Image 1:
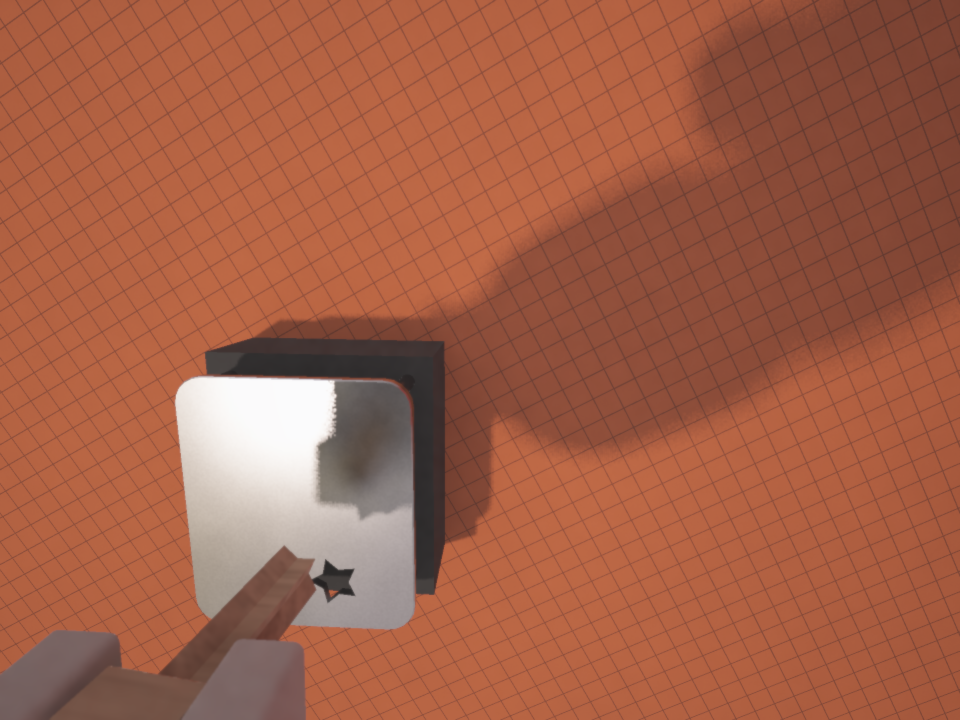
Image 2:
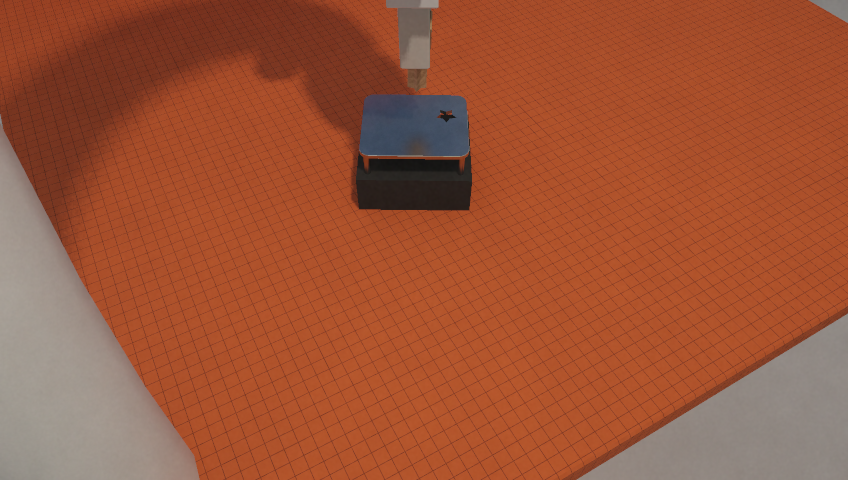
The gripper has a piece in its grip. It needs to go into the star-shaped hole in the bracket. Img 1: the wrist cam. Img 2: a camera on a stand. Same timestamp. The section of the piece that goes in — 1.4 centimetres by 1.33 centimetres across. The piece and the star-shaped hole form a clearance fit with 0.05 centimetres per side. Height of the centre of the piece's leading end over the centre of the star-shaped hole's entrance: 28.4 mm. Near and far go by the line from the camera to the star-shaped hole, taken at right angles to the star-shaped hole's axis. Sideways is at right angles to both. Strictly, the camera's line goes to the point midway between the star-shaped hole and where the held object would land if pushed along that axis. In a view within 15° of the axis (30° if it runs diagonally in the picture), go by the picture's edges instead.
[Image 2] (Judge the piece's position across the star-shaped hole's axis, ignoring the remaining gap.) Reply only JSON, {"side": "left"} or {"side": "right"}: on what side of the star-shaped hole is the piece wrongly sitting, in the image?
{"side": "left"}
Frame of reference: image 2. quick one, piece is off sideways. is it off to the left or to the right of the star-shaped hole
to the left
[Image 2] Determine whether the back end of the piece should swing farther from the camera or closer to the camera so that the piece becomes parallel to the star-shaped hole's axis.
farther
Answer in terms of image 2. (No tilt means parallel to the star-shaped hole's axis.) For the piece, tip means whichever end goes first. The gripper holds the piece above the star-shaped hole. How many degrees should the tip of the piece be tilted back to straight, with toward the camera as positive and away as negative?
+7°
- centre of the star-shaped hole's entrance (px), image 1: [334, 581]
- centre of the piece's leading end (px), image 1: [293, 571]
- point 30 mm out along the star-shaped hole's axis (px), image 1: [295, 654]
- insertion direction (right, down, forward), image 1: [0.05, -0.19, 0.98]
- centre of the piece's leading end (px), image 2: [417, 85]
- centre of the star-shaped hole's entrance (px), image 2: [446, 115]
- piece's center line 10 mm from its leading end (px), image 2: [417, 74]
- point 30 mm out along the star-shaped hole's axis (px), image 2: [447, 83]
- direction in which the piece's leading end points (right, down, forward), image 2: [-0.02, 0.53, 0.85]
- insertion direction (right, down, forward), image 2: [-0.01, 0.63, 0.78]
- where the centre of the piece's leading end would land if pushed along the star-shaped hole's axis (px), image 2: [417, 114]
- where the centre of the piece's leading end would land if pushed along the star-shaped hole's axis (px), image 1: [331, 515]
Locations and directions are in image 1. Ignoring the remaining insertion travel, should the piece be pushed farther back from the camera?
Yes.
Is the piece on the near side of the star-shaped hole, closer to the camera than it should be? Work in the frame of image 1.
Yes
